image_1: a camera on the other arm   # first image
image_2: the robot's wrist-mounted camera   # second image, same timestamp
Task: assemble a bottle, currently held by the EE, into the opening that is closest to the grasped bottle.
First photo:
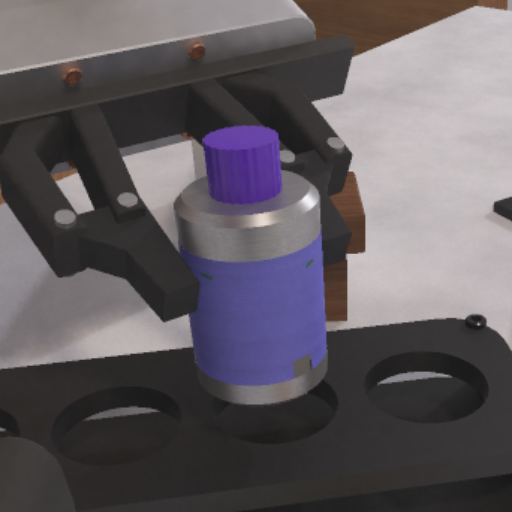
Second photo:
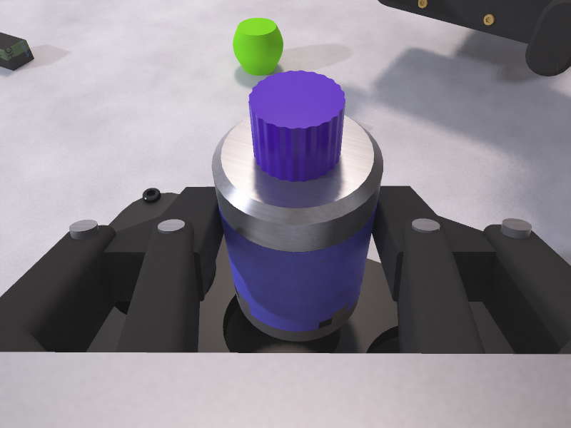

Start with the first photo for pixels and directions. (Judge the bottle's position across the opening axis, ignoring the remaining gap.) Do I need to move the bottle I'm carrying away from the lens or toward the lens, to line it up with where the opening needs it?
I need to move it away from the lens.
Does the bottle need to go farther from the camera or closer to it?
Farther from the camera, by 5 mm.
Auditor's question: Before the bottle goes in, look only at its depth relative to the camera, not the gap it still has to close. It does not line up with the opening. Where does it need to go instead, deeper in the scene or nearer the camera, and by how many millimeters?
Deeper in the scene, 5 mm
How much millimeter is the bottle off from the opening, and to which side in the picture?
2 mm to the left
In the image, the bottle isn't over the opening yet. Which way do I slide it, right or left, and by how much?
Right, 2 mm
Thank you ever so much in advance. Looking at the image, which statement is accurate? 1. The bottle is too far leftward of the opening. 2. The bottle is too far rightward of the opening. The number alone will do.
1
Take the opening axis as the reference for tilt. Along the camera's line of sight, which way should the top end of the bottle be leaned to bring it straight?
Toward the camera
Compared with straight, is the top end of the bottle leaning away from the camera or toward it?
Away
